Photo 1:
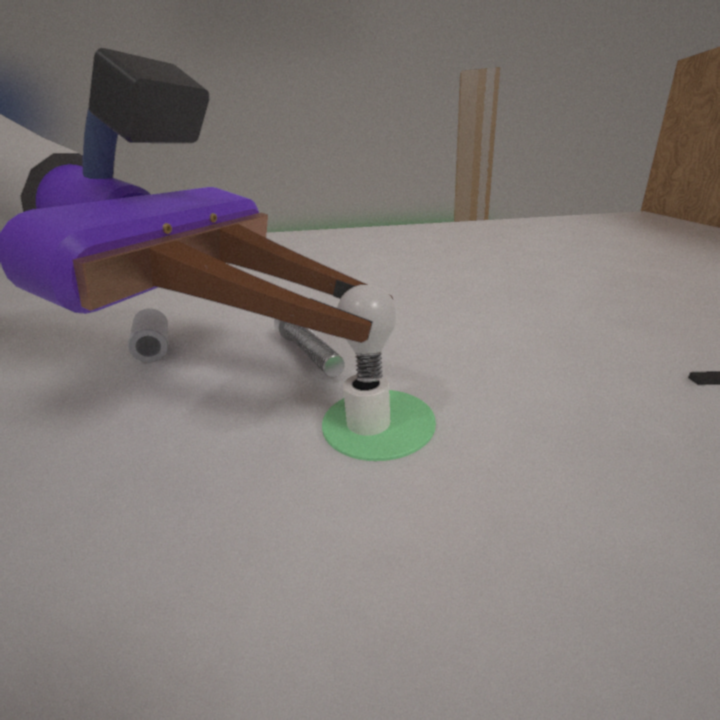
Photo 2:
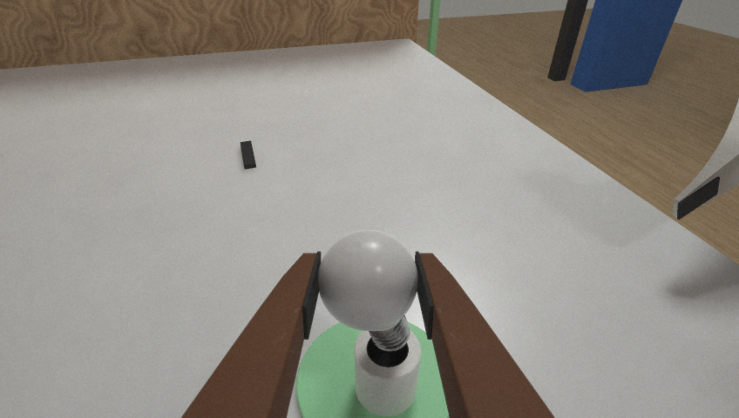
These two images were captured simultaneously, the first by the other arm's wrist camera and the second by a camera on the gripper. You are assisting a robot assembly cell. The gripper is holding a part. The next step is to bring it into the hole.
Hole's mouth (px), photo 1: (365, 383)
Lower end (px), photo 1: (369, 378)
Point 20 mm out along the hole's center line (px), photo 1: (363, 348)
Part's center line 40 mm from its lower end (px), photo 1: (365, 298)
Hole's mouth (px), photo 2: (387, 348)
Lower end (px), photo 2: (391, 334)
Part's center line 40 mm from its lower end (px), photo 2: (360, 261)
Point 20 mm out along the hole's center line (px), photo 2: (389, 311)
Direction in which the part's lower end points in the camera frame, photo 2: [0.26, 0.71, 0.65]
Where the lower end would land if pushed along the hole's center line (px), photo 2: (391, 341)
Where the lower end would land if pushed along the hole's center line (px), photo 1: (370, 385)

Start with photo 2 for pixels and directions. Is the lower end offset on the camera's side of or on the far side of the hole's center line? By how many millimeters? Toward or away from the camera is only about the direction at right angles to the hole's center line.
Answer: Far side, 2.9 mm

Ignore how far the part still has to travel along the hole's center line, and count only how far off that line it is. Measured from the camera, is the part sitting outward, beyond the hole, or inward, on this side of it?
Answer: Outward

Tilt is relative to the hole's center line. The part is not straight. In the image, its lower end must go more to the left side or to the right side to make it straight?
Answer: left

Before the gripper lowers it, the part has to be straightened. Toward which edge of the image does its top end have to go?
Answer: Right

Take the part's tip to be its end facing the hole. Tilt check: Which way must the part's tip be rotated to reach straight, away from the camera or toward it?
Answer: The tip must be rotated 7° toward the camera.

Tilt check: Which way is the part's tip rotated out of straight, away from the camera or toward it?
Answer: The tip is rotated 7° away from the camera.

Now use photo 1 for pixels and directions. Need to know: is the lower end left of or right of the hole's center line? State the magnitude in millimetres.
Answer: Right, 2.1 mm

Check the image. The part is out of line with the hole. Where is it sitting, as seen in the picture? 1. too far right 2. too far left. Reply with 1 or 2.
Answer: 1
